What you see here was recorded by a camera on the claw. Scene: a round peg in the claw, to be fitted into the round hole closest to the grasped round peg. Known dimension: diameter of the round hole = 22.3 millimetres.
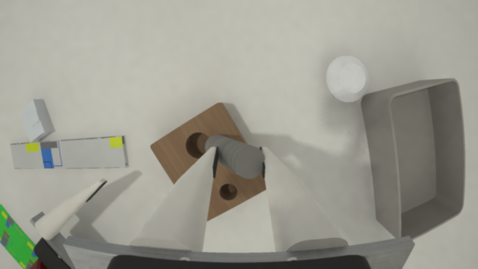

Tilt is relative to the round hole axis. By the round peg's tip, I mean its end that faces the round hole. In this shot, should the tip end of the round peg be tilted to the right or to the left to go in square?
It should be tilted to the right.
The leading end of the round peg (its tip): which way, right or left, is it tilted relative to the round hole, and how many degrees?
Left, 23°
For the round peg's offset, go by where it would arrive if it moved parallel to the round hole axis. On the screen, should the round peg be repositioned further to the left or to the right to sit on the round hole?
It should be repositioned further to the left.
